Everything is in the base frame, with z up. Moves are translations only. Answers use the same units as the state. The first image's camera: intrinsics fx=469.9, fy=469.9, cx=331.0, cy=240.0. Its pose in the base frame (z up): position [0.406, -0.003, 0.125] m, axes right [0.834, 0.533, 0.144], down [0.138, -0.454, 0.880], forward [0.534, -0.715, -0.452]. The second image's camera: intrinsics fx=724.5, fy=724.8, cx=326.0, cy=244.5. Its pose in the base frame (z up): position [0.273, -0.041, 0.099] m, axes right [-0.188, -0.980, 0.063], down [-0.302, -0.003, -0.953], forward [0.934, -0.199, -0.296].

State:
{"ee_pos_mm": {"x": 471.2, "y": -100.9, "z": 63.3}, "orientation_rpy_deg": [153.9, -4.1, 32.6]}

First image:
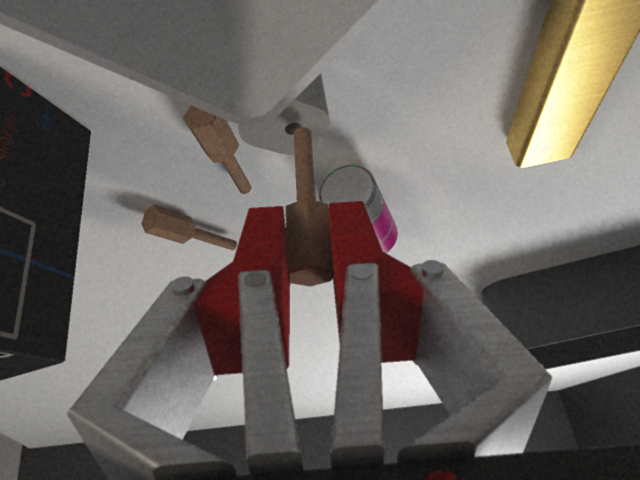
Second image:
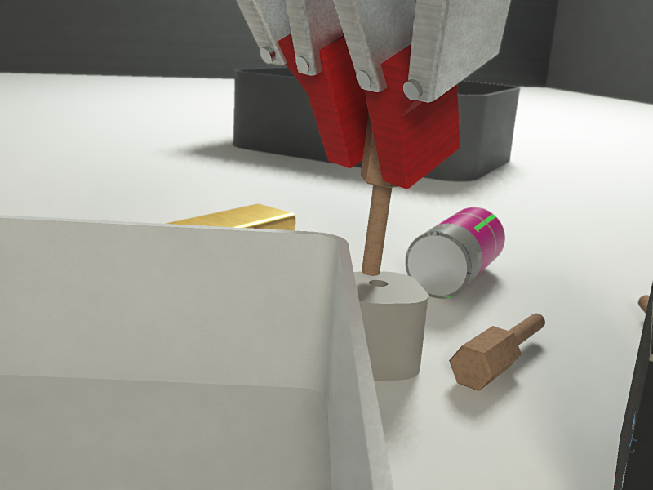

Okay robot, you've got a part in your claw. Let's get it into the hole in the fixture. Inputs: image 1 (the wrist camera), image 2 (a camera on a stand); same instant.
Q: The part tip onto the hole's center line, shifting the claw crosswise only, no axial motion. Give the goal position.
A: {"x": 469.7, "y": -103.2, "z": 63.3}
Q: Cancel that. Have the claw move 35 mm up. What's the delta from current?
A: {"x": 0.0, "y": 0.0, "z": 35.0}
